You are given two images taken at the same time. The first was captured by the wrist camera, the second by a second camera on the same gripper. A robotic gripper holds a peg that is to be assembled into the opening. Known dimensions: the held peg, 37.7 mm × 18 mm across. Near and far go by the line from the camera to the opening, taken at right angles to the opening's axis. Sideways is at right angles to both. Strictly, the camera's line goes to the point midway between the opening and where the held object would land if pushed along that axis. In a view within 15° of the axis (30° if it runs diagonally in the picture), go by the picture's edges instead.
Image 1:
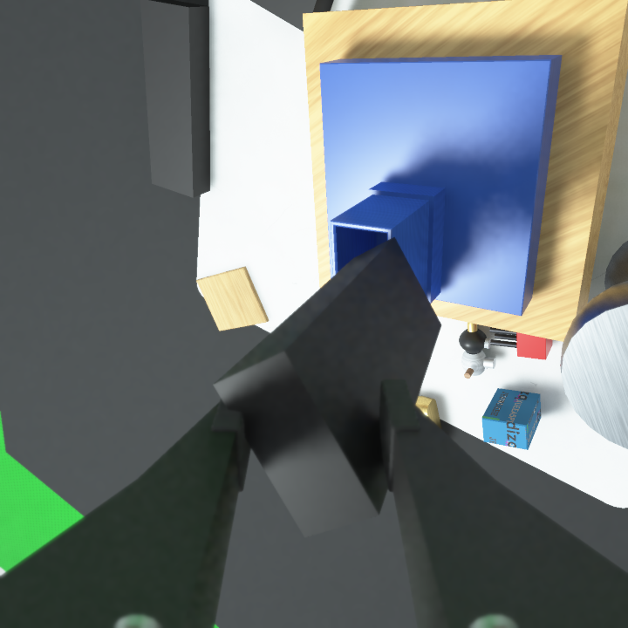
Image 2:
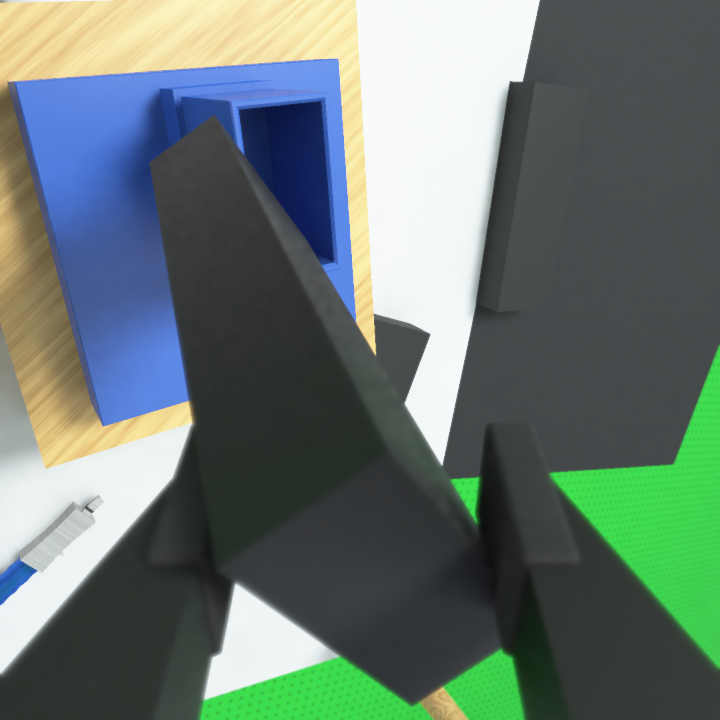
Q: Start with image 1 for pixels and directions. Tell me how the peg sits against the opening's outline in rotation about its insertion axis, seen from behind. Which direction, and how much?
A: Counterclockwise, 31.3 degrees

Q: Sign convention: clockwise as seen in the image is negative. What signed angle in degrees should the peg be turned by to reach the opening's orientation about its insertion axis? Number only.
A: -31.3

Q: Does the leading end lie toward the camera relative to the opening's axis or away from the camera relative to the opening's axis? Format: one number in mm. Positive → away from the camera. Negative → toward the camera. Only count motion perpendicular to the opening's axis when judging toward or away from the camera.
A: -11.2

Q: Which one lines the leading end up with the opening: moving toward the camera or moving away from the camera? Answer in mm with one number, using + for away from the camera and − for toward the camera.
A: +11.2

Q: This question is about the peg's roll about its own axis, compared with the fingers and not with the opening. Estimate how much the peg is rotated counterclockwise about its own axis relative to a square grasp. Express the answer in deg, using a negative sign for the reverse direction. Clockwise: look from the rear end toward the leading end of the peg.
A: +30.7

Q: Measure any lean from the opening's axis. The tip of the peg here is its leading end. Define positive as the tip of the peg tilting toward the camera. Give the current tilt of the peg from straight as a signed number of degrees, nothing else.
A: -16.3

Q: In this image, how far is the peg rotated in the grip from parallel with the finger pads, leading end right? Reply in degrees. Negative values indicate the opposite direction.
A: +17.6
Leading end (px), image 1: (397, 291)
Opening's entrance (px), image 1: (361, 280)
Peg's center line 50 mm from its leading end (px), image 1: (368, 336)
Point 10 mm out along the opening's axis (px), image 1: (349, 290)
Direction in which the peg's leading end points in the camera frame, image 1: [0.30, -0.30, 0.90]
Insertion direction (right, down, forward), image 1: [0.51, -0.42, 0.75]
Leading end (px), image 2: (233, 203)
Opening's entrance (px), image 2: (291, 192)
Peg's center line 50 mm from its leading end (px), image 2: (274, 301)
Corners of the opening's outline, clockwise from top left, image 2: (239, 109), (322, 101), (335, 263), (261, 280)
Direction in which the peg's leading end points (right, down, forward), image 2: [-0.30, -0.53, 0.79]
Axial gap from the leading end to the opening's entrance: 3.0 mm
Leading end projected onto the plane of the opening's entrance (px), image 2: (228, 201)
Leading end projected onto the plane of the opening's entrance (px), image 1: (400, 288)
